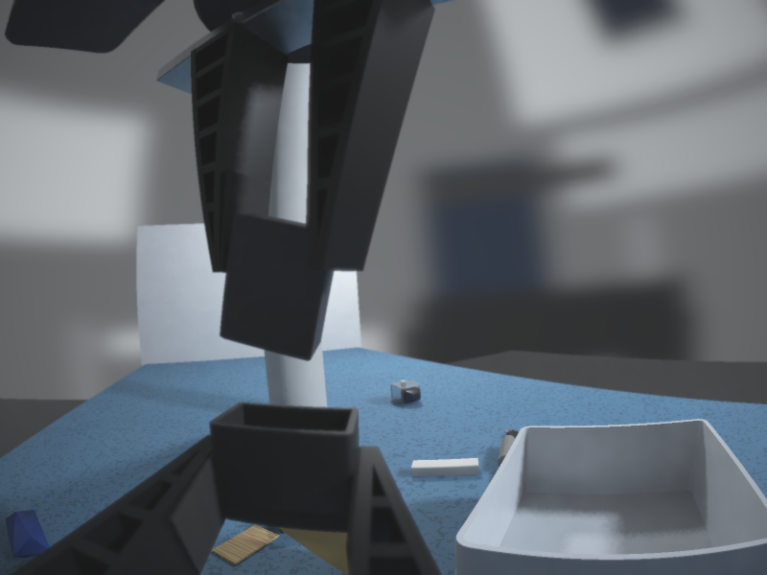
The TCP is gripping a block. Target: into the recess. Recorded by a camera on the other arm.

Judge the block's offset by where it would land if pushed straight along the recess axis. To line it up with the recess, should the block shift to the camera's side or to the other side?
the camera's side

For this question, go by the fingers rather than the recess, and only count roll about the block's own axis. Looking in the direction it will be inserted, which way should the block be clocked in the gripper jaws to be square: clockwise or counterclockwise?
Clockwise

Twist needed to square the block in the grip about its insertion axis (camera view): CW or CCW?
CW

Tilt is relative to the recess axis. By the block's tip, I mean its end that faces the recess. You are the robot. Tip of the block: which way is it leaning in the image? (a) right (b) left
b

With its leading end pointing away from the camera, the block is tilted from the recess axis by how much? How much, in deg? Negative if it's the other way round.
+17

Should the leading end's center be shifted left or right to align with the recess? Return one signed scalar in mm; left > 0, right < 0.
-3.3

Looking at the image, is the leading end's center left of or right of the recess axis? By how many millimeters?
3.3 mm left

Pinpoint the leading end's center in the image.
(271, 342)

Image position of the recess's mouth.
(287, 416)

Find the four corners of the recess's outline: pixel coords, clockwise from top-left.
(215, 422), (242, 403), (352, 409), (345, 431)

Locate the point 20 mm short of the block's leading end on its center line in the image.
(281, 270)

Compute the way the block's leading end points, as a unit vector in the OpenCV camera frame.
[-0.22, 0.96, 0.20]

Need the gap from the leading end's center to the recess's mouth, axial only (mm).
14.1

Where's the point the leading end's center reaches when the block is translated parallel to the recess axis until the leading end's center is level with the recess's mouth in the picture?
(272, 392)

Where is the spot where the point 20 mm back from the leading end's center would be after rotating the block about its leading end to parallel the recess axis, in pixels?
(271, 268)

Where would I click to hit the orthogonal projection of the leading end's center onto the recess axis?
(285, 352)

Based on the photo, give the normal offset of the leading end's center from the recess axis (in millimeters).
22.8

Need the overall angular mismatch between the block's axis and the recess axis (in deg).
19
